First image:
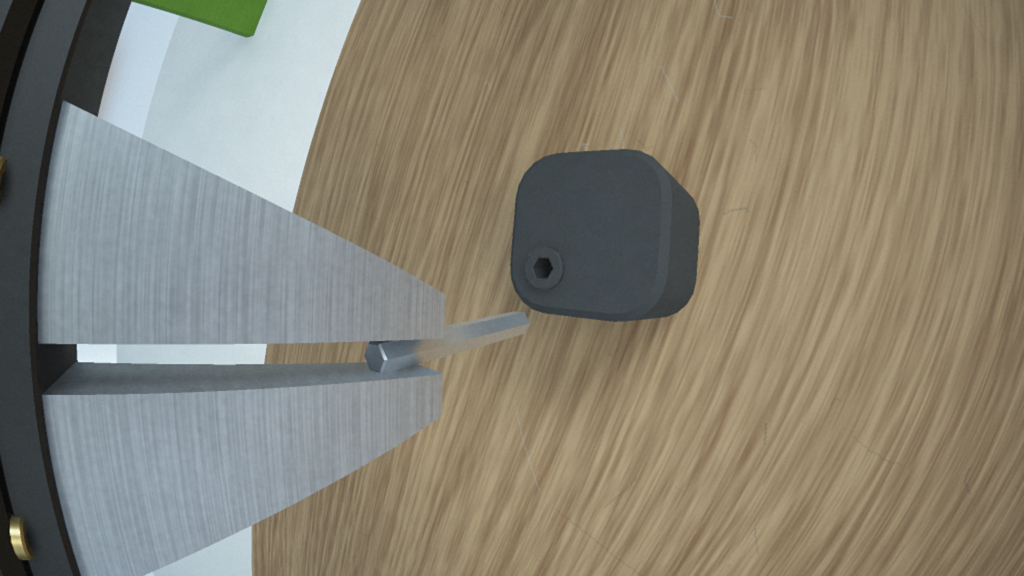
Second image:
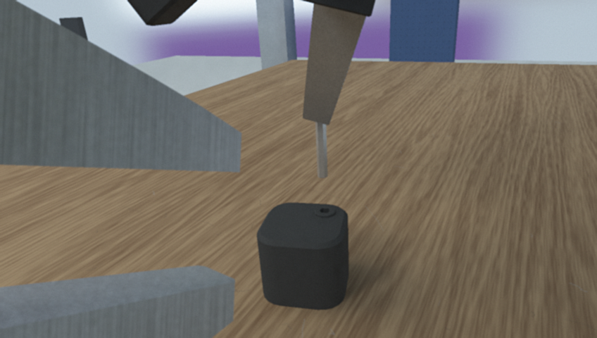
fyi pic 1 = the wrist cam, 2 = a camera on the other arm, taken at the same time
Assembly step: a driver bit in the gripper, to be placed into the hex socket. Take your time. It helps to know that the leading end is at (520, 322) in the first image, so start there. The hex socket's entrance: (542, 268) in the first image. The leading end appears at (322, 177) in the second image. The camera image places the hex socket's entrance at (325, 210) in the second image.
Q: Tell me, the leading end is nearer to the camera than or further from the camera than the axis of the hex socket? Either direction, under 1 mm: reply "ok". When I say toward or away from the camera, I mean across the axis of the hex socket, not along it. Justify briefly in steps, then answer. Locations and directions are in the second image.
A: The second image: leading end at (322, 177), hex socket at (325, 210)
The first image: leading end at (520, 322), hex socket at (542, 268)
Let g be the gap along the axis, d the offset away from the second image's camera, and s the offset to the right in the second image
s ≈ -0.5 mm
In the second image it looks 15.5 mm out along the axis: 0.88 g + 0.48 d = 15.5
In the first image it looks 11.1 mm across the axis (down is positive): 0.97 d + 0.24 s = 11.1
Solving: g = 11.3 mm, d = 11.6 mm
So: Further
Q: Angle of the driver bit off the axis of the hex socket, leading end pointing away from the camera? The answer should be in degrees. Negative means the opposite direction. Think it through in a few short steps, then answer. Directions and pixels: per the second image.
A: If it were straight, the driver bit would be seen about 66° from end-on
It's seen about 72° from end-on
Its tail end leans 72 - 66 = 6° further from the camera, so its leading end points nearer to the camera
So: -6
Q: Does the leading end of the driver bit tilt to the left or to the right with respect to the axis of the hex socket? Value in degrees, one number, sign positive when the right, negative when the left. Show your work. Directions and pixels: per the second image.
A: Leading end at (322, 177)
20 mm back along its center line: (321, 135)
If it were straight, that would be at (320, 136)
The difference has a component of 0.2 px to the right
At about 2.21 px/mm, that's 0.2 / 2.21 = 0.1 mm
Its tail end leans asin(0.1 / 20) = 0° that way
So: 0
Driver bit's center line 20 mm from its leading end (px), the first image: (454, 338)
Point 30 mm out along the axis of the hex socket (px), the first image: (452, 256)
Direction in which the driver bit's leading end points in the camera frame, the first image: [0.54, -0.08, 0.84]
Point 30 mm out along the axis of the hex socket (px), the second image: (322, 148)
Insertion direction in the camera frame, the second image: [0.06, 0.92, 0.39]
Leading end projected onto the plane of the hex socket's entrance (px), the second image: (323, 198)
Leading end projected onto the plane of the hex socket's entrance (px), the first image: (548, 320)
